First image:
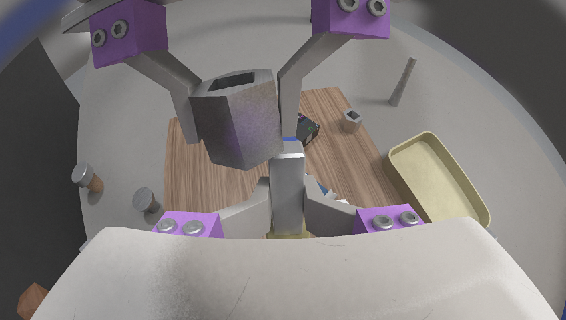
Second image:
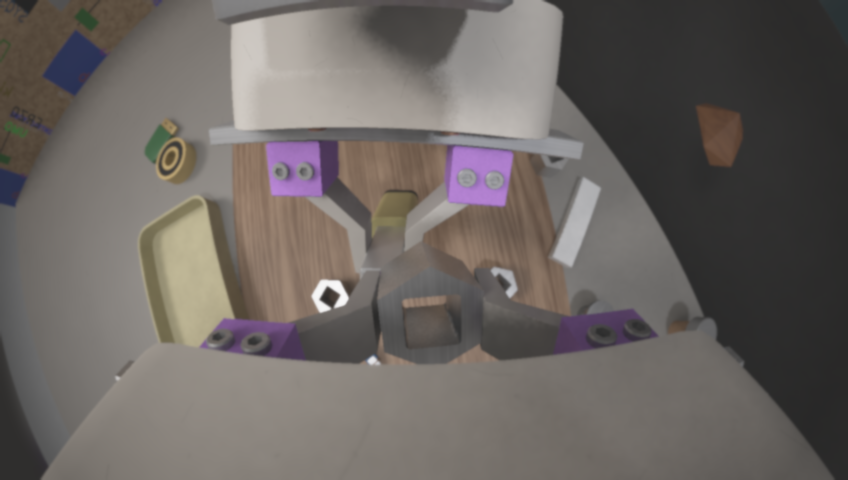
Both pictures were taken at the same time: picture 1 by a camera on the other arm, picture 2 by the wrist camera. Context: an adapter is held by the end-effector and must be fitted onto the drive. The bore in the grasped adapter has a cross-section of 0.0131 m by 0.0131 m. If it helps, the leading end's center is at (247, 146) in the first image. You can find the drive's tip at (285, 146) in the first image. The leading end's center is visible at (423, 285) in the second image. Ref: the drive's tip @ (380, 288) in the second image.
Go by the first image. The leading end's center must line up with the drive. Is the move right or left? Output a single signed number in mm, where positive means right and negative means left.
13.1
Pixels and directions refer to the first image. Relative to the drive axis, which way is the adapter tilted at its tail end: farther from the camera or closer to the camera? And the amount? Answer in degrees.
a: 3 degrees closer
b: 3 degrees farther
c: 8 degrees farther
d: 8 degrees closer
d
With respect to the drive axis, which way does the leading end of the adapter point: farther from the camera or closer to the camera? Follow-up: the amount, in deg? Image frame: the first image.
farther, 8 degrees
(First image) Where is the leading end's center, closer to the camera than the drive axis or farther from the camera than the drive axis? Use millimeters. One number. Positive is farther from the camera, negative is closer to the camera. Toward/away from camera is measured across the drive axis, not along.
-2.0
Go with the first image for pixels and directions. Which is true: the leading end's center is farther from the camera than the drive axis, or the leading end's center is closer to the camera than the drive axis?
closer
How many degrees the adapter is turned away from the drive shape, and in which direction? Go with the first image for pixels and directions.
4° counterclockwise
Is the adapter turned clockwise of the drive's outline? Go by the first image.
No.
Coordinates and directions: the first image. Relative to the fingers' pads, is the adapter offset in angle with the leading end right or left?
right
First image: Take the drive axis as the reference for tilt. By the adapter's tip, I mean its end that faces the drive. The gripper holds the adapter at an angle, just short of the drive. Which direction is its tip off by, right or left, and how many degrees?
Right, 6 degrees
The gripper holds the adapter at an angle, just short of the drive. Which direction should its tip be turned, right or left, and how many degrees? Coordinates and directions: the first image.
Left, 6 degrees
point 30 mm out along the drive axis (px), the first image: (283, 59)
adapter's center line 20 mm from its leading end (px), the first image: (234, 90)
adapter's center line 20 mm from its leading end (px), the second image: (431, 317)
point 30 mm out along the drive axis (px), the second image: (364, 355)
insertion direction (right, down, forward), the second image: [0.00, -0.38, 0.93]
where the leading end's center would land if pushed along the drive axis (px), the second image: (423, 281)
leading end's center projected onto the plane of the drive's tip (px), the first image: (248, 152)
